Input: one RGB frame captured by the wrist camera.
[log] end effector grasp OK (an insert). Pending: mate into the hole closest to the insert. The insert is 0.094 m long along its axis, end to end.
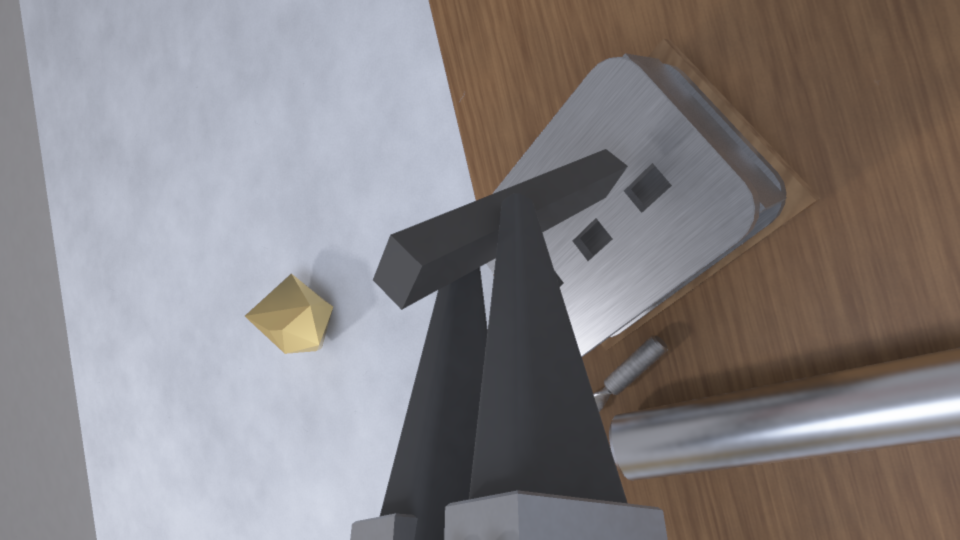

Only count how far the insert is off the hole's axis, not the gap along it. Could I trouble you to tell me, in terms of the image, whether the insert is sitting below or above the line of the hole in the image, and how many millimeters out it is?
Above, 7.5 mm
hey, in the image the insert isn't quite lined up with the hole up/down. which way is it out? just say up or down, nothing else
up
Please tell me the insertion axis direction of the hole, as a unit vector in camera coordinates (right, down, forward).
[0.66, -0.22, 0.72]
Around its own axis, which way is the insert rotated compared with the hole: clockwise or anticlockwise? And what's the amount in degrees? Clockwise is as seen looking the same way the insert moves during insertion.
Anticlockwise, 9°
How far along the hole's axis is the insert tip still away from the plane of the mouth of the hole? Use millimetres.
17.3 mm
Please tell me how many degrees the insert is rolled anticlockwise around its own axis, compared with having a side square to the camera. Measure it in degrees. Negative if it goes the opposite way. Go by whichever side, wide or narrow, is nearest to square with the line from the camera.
29
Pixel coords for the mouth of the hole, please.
x=646, y=188
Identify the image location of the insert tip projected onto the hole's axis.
x=623, y=194
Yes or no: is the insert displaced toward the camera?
No
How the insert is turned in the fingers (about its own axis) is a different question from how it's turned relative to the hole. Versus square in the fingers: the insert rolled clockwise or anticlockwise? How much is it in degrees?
Anticlockwise, 20°
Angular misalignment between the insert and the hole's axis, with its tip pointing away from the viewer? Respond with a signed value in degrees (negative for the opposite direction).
2
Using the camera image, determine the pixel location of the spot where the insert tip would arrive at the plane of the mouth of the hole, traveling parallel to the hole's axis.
x=630, y=169
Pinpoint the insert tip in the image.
x=605, y=173
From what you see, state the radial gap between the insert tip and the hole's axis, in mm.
8.8 mm
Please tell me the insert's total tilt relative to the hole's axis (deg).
8°
